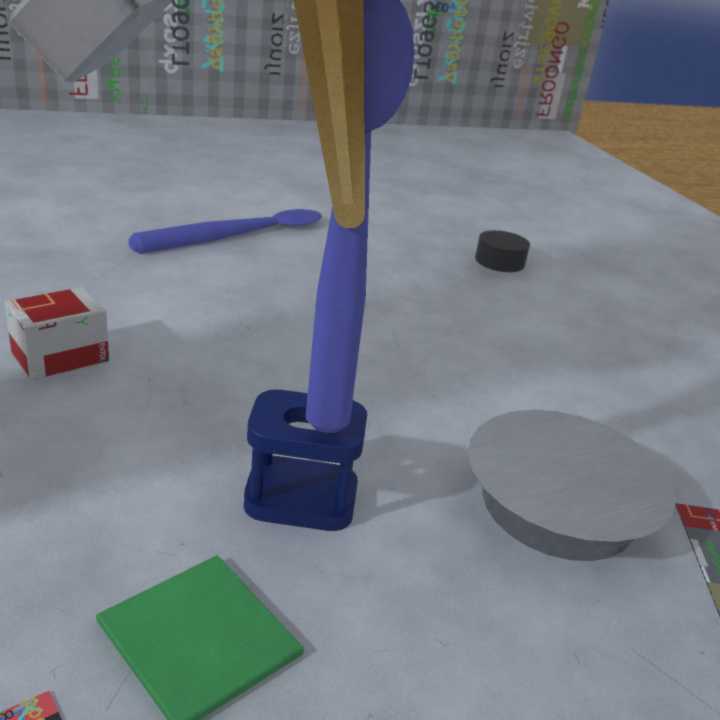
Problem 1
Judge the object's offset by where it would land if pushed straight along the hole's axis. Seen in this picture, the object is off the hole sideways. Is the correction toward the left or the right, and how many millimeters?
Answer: Toward the left, 7.9 mm

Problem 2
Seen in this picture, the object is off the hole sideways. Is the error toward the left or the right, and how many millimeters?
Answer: Toward the right, 7.9 mm

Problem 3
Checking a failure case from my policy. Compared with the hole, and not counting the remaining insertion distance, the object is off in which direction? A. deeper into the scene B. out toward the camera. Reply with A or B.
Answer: B

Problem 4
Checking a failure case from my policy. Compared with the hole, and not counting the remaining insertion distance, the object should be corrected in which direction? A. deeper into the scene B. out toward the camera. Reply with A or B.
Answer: A

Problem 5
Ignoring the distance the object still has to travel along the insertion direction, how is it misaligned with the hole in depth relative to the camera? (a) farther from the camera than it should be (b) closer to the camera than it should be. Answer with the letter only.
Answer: b
